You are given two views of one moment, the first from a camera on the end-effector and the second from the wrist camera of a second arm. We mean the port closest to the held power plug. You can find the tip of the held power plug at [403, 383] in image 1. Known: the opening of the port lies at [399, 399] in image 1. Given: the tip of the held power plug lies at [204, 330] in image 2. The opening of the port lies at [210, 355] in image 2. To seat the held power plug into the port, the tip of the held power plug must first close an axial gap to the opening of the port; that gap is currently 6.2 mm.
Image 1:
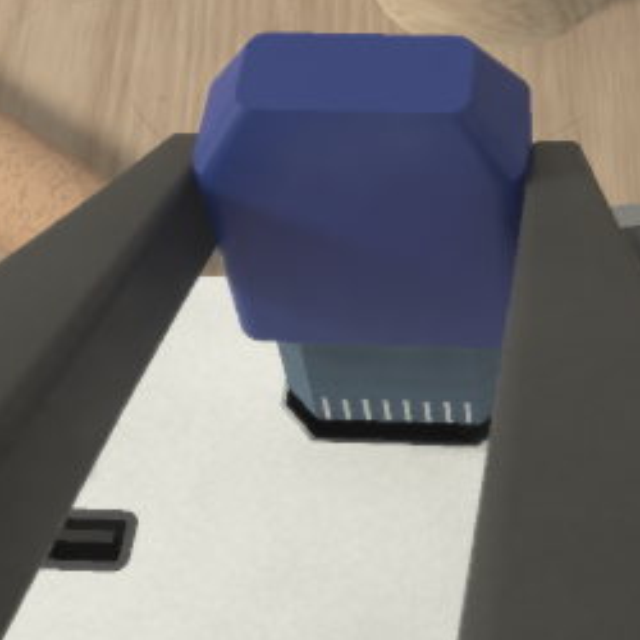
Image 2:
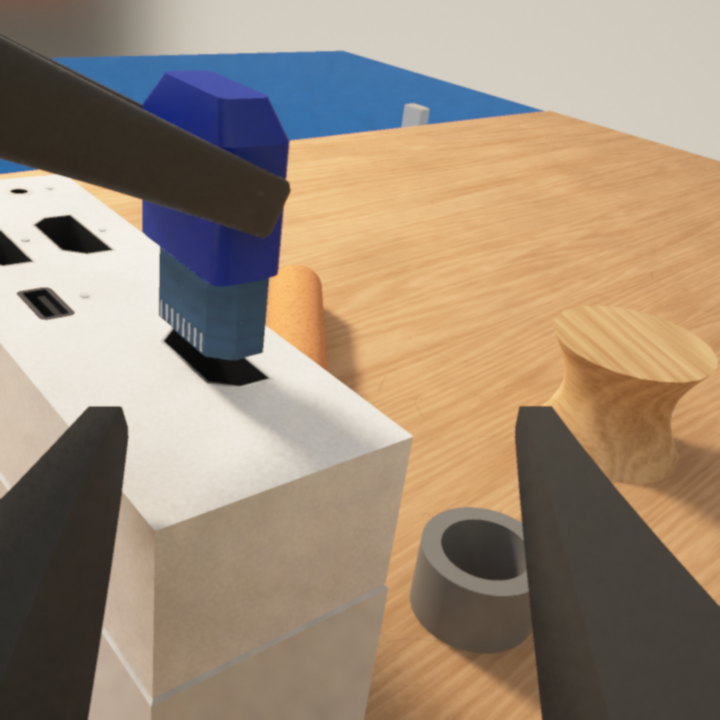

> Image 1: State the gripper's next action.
Shift the held power plug 0.7 mm left and 2.4 mm farther from the camera. Then push it straight in.

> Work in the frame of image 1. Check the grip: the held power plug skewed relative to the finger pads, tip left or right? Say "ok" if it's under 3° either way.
ok
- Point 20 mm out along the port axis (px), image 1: [381, 283]
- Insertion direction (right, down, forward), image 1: [0.02, 0.59, 0.81]
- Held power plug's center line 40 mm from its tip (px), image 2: [214, 108]
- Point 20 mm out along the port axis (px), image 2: [214, 256]
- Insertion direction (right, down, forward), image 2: [-0.13, 0.87, 0.47]
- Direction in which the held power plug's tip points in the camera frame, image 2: [-0.13, 0.87, 0.47]
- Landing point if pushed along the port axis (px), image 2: [203, 360]
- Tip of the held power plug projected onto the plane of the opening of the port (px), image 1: [409, 416]
